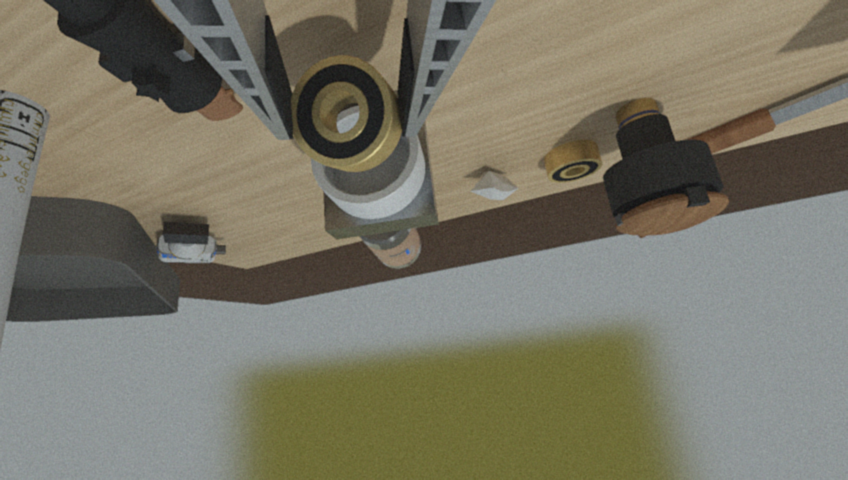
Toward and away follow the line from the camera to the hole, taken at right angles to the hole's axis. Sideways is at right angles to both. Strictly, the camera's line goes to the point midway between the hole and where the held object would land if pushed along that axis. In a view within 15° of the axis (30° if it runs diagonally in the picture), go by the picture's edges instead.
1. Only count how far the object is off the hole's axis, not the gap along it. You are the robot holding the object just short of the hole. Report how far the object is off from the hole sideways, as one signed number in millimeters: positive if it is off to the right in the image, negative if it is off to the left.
+2.2 mm
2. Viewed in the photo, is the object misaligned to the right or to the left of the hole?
Right
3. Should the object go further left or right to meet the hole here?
left
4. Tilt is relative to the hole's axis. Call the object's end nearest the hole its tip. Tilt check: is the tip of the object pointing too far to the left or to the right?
right
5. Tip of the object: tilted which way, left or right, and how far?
11° to the right
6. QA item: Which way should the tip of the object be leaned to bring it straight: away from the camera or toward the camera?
The tip should be leaned 16° toward the camera.
